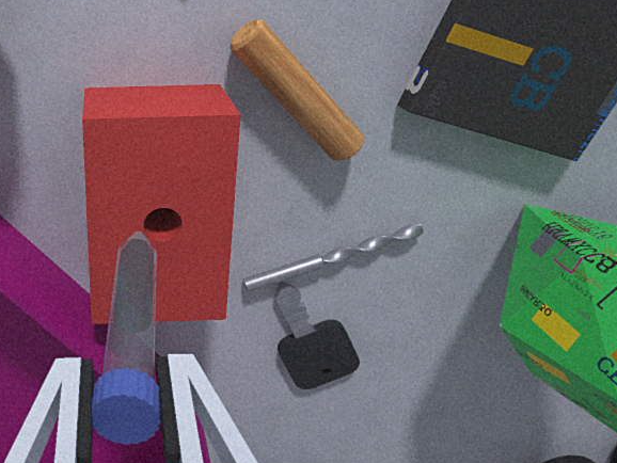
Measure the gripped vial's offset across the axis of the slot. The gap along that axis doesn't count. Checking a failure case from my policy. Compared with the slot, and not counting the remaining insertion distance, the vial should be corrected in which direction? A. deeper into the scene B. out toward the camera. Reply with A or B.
A

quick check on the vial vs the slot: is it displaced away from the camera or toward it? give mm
toward the camera, 4.3 mm

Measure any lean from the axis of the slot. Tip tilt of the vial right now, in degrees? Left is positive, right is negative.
-6°

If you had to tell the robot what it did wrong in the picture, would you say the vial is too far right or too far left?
I'd say it's too far left.

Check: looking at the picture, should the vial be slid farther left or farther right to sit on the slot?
Farther right

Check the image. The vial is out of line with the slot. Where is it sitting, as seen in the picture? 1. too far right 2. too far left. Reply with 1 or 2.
2
